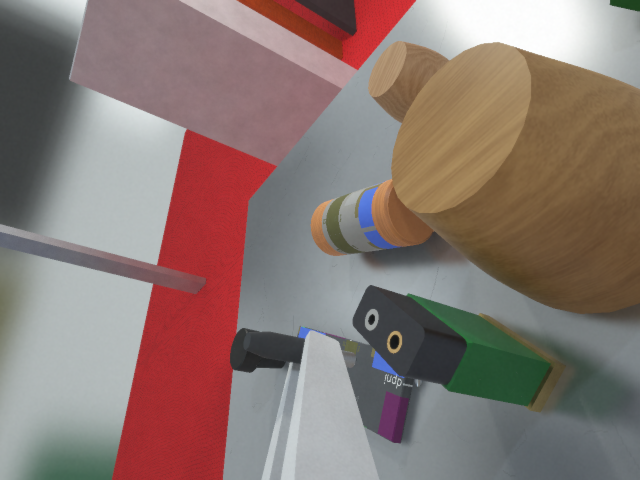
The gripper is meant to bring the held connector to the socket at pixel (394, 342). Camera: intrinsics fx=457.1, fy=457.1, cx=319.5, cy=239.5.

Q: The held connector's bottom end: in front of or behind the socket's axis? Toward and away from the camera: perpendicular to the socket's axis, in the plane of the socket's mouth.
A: In front
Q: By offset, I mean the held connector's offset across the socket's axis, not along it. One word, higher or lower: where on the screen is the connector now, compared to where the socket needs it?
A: lower
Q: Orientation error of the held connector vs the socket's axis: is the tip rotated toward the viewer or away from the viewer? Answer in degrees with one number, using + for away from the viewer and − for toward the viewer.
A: -1
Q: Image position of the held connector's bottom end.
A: (353, 360)
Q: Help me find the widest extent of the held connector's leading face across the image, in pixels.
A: 11 px
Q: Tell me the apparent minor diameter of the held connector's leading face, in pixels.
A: 6 px
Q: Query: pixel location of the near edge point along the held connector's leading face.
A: (356, 361)
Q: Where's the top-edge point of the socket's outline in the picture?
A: (395, 334)
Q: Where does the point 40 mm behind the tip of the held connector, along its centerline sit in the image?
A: (251, 341)
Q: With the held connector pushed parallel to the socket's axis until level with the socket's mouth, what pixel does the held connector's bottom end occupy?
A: (394, 368)
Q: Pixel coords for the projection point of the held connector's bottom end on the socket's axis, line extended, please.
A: (354, 332)
